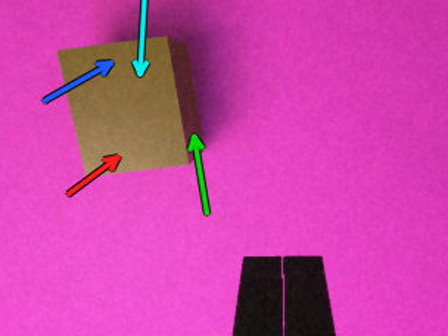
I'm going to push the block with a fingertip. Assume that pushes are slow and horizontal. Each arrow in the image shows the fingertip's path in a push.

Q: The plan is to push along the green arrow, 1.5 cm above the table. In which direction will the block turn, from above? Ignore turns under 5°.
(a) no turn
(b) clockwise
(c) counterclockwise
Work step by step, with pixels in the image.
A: The push goes from (207, 213) to (194, 136).
In the image, it goes mostly up.
The center of mass is at (139, 106). Projected to the push's height, it's at (143, 105).
The push's line passes right of the center of mass.
Pushing up, right of the center of mass, turns it counterclockwise.
Answer: c
